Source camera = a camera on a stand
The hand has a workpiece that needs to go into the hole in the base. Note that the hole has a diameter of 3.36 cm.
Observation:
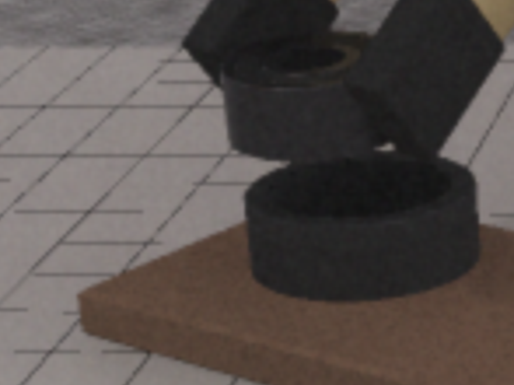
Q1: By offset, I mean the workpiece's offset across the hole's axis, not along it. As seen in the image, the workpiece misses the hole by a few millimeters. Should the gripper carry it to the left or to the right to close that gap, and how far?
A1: To the right, 7 mm
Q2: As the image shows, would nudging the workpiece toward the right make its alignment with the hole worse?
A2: No
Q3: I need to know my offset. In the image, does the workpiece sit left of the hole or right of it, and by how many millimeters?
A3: Left of it, 7 mm
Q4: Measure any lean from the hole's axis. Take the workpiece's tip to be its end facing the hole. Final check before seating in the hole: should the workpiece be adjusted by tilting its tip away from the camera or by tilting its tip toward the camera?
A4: It should be adjusted by tilting its tip 2° toward the camera.
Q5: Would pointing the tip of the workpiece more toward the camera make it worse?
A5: No
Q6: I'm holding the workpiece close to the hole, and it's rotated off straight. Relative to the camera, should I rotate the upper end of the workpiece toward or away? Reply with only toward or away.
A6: away
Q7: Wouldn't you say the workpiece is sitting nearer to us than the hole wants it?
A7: Yes
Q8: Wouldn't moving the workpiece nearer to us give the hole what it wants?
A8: No
